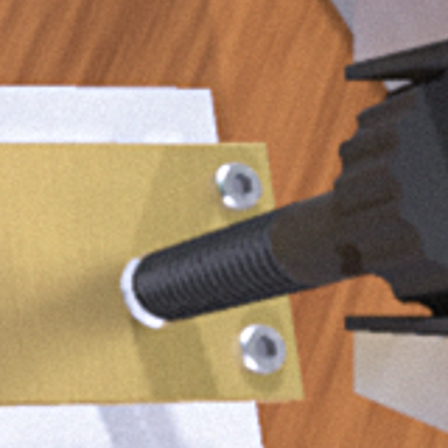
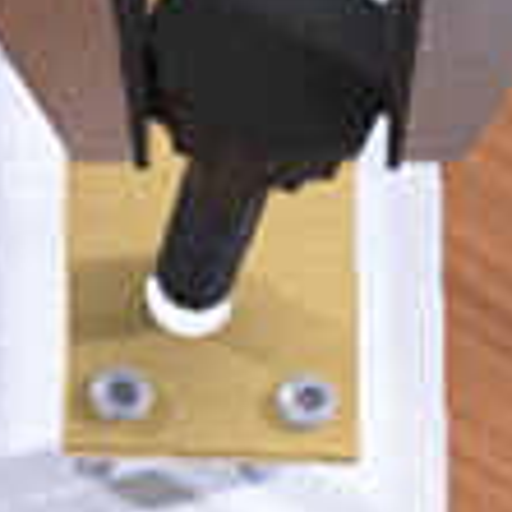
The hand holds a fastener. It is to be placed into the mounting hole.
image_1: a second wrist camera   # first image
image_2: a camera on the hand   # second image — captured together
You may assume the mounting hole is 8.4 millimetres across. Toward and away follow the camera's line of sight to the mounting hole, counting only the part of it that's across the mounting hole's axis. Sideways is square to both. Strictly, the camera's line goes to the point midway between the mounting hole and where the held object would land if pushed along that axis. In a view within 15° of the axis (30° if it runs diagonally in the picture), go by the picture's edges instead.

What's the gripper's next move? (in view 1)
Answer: Tilt the fastener's tail end 6° to the far side, pivoting on its tip. Shift the fastener 0.0008 m to the far side. Then push it straight in.
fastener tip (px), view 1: (165, 286)
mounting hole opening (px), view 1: (157, 289)
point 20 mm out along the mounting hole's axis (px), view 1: (300, 253)
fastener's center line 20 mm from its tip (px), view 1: (293, 248)
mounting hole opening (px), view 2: (190, 292)
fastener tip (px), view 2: (193, 276)
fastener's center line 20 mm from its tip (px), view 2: (226, 184)
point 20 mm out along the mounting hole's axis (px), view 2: (223, 224)
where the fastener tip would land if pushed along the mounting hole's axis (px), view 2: (190, 284)
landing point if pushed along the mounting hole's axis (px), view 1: (150, 290)
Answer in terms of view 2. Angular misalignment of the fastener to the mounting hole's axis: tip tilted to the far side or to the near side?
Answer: near side
